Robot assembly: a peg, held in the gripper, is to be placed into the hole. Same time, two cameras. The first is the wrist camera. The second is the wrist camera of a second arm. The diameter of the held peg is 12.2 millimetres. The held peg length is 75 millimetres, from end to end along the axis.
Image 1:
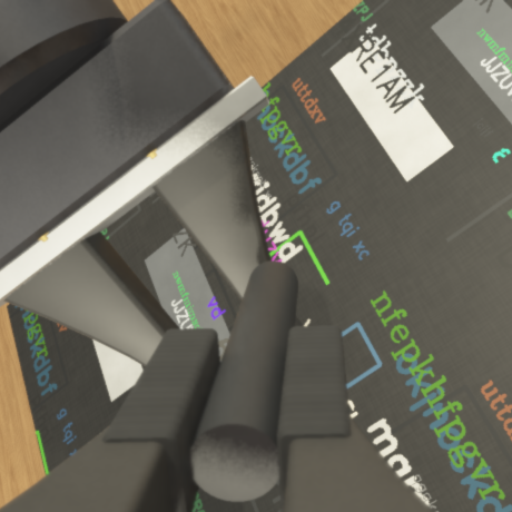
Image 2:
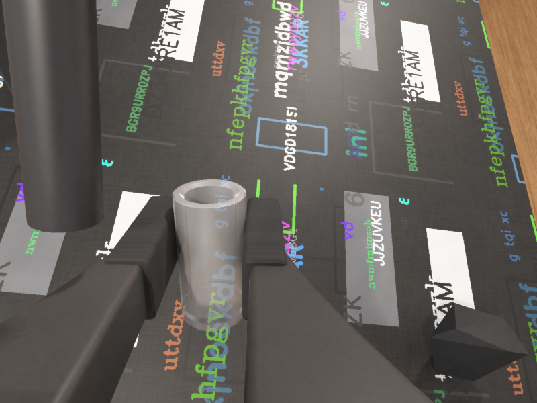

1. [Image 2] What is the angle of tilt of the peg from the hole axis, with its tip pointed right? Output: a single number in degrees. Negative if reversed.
-6
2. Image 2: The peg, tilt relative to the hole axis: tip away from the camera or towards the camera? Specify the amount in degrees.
Towards, 2°
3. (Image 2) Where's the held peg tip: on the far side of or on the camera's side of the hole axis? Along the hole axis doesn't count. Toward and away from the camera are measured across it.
Camera's side
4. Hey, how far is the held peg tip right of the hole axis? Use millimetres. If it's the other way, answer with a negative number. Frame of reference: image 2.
-29.1
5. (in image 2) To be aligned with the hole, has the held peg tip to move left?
No
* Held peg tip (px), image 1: (273, 284)
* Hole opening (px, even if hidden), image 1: (265, 405)
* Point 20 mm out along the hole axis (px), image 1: (261, 438)
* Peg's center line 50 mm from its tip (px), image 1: (253, 377)
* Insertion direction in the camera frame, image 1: [-0.05, -0.28, 0.96]
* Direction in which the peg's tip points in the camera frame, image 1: [-0.01, -0.39, 0.92]
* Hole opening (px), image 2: (209, 191)
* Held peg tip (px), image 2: (67, 218)
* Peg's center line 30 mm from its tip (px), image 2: (53, 37)
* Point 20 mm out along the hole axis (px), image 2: (206, 111)
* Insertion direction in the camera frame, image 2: [-0.02, 0.92, 0.40]
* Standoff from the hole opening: 5.1 mm
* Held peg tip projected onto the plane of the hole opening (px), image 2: (72, 242)
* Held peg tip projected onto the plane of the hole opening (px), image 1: (274, 280)
